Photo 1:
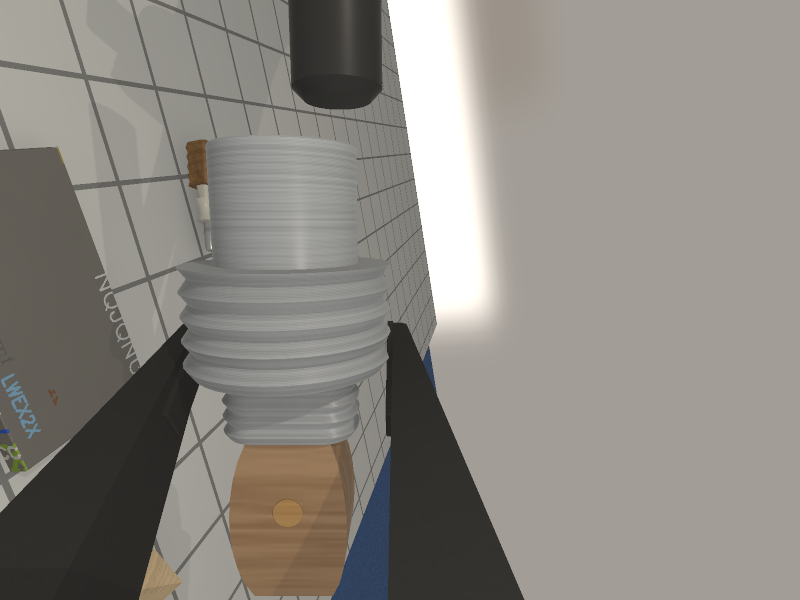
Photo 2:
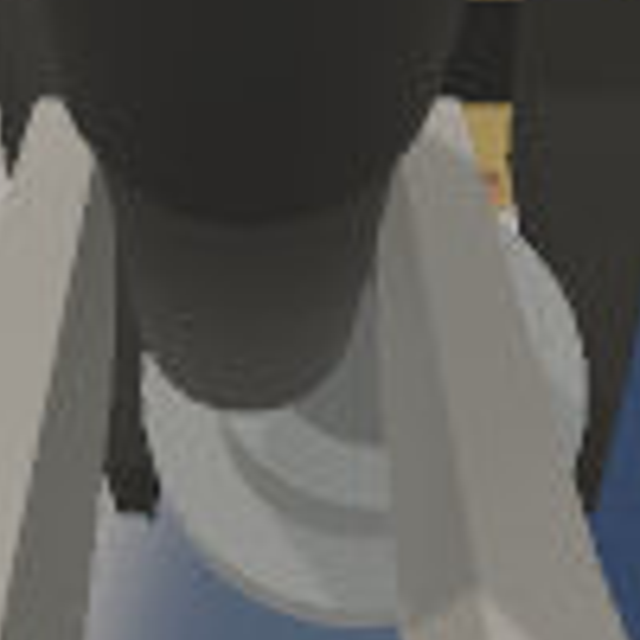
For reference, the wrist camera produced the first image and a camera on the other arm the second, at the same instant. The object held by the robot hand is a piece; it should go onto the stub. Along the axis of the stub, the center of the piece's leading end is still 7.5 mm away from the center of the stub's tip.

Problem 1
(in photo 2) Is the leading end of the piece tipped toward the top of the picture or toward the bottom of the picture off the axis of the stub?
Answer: up

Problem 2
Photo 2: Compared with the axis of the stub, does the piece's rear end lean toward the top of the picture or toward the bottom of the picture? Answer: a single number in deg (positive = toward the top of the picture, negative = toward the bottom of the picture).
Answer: -1.9

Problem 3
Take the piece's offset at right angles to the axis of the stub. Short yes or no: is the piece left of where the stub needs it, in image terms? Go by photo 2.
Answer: No

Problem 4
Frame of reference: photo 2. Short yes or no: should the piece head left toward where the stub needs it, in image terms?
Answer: Yes

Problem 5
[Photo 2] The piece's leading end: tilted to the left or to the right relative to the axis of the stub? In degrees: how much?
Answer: 0.5 deg left
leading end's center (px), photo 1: (283, 147)
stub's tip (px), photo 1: (337, 101)
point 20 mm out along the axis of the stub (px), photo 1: (340, 218)
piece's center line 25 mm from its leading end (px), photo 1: (288, 288)
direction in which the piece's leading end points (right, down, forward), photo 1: [0.00, -0.99, -0.16]
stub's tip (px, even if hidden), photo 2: (246, 311)
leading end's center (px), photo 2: (377, 338)
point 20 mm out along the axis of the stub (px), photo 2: (246, 356)
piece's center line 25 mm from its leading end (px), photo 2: (363, 398)
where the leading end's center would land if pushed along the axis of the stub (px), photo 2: (382, 320)
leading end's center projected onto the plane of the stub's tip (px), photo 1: (281, 102)

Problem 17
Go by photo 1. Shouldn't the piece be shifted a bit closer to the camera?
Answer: Yes
